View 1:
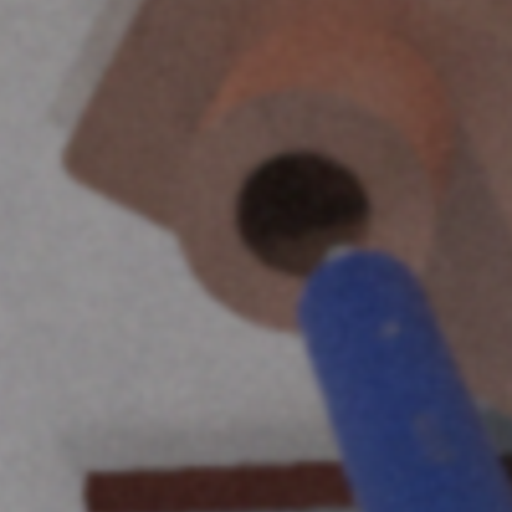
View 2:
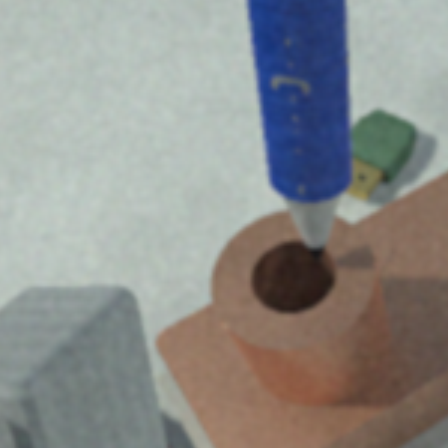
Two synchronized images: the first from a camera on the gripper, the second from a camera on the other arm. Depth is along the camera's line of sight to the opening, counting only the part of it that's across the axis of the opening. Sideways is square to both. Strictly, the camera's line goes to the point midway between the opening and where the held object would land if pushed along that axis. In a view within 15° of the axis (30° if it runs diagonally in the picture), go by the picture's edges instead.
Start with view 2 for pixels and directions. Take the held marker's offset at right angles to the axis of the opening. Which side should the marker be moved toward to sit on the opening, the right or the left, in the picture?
left

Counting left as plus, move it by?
4 mm

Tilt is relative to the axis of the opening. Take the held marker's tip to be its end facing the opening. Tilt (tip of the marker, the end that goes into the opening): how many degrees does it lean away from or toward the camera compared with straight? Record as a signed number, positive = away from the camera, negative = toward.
-11°

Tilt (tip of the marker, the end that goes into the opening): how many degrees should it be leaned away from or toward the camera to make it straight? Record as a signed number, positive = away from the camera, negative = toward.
11°

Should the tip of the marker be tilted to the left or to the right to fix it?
The tip should be tilted to the right.

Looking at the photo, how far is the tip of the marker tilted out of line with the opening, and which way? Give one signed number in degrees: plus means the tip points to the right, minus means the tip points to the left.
-10°

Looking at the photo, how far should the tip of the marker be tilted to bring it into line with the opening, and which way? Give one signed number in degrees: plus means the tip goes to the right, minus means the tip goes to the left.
10°
